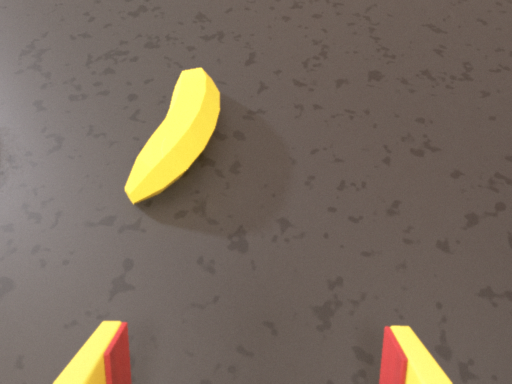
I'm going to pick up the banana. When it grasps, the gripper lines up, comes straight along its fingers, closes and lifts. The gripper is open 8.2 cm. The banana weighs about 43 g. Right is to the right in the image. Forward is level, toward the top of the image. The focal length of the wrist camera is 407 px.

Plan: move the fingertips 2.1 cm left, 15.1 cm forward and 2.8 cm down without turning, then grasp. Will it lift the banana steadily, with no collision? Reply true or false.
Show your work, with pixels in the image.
Open fingertips: [152, 104] and [288, 106]
Their height above the table: 1.3 cm
Way in: clear.
The fingers overlap it by 3.3 cm from their tips.
Width at the pads: 2.9 cm
Once gripped, the pads press on it head-on.
Weight: about 43 g
Center of mass: [183, 124]
The pads can hold that.
Answer: true
